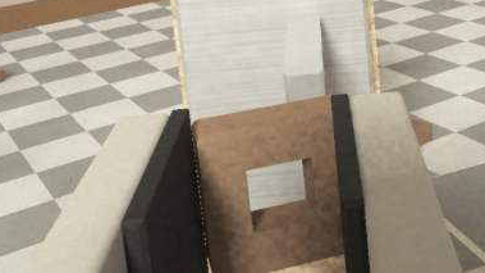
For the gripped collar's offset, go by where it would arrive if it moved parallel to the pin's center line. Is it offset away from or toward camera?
Toward

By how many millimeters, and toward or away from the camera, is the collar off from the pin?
5 mm toward the camera.

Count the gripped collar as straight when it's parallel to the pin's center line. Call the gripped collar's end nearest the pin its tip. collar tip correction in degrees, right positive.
14.7

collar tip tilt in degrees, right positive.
-14.7

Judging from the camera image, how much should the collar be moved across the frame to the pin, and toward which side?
4 mm toward the right
